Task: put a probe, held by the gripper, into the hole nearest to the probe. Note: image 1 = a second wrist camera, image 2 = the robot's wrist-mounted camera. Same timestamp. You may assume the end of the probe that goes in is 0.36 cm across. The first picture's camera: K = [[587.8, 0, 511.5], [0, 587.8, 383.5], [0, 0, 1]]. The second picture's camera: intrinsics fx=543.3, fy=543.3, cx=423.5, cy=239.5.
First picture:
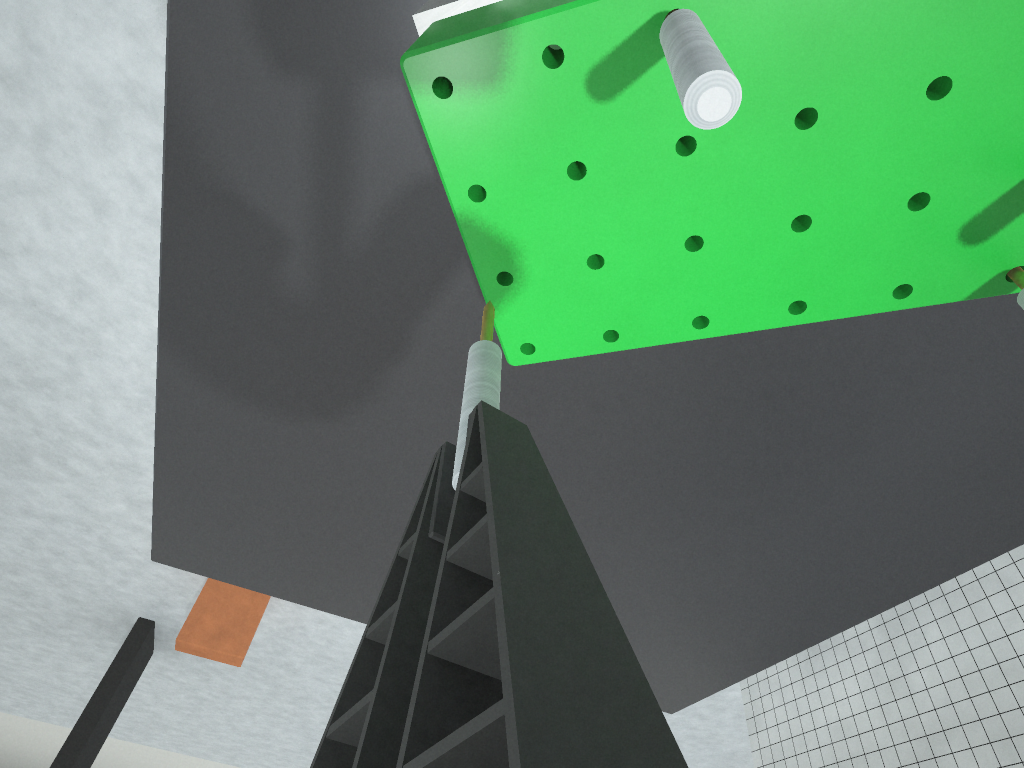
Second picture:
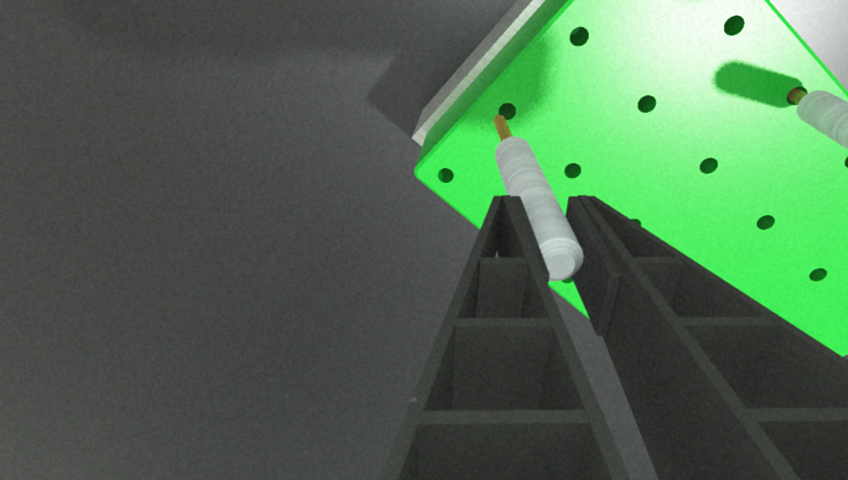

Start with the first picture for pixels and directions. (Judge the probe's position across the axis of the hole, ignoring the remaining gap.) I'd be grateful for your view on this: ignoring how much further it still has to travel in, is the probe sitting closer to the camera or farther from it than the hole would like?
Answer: farther

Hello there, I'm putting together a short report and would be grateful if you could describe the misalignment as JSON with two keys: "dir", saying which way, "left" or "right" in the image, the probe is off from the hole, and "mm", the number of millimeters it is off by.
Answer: {"dir": "left", "mm": 3.3}

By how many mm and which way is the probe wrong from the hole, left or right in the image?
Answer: 3.3 mm left

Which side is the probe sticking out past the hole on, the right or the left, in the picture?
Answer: left

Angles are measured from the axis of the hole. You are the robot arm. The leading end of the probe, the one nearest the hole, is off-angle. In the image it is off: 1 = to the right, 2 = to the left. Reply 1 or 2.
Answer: 2

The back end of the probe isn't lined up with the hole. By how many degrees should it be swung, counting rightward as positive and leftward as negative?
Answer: -4°

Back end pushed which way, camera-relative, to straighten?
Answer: Away from the camera.
